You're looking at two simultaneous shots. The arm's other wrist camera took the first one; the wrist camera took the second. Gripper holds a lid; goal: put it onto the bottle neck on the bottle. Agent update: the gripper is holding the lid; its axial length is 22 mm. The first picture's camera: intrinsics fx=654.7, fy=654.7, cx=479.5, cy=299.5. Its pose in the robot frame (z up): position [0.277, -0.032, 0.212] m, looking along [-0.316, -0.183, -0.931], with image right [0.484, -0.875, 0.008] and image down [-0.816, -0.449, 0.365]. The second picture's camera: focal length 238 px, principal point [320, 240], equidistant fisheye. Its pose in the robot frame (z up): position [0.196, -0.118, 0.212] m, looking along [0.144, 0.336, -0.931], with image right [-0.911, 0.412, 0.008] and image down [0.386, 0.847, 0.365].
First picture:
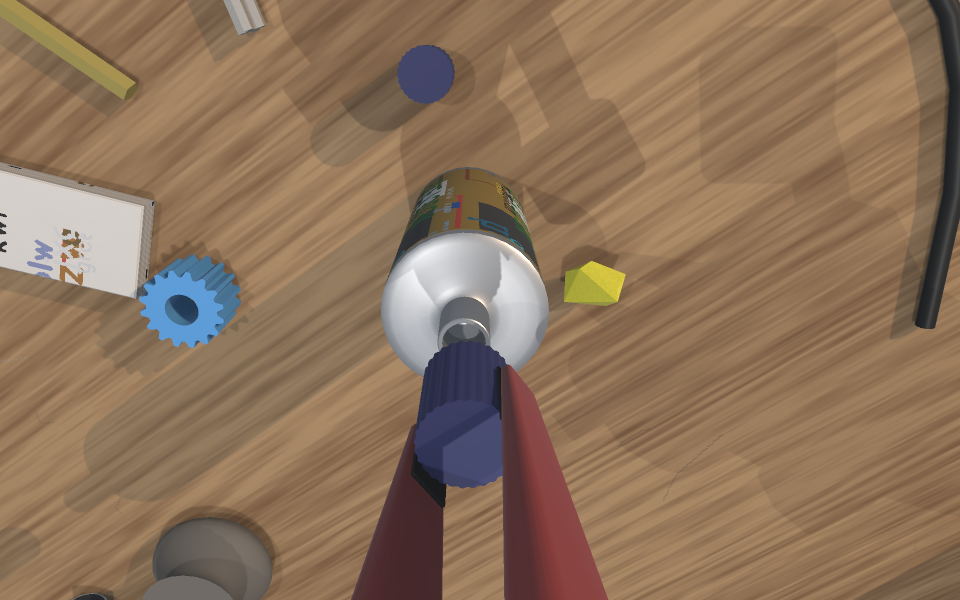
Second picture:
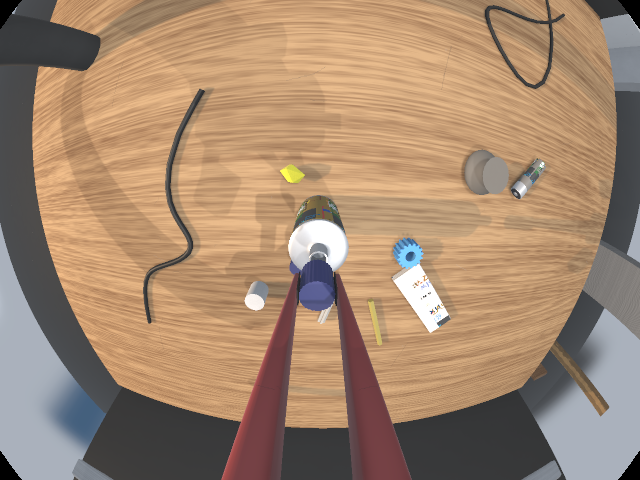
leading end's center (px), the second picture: [317, 273]
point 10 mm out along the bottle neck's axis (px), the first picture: [463, 363]
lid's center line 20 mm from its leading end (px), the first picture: [466, 438]
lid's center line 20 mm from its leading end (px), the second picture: [317, 294]
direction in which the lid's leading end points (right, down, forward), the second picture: [-0.01, -0.37, 0.93]
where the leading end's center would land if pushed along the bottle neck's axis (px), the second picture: [317, 259]
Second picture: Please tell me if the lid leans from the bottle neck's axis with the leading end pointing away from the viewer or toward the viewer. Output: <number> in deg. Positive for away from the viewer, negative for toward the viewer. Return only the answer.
0.0
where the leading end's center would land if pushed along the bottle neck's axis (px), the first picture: [468, 342]
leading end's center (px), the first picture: [467, 380]
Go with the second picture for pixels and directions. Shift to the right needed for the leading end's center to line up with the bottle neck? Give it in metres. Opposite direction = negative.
0.001
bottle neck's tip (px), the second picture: [318, 260]
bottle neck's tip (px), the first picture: [464, 343]
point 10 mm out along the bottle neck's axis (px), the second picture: [318, 267]
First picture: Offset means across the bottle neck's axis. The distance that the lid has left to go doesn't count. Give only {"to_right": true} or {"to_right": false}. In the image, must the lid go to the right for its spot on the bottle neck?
{"to_right": false}
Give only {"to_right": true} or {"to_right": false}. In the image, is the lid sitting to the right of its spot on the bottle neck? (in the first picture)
{"to_right": true}
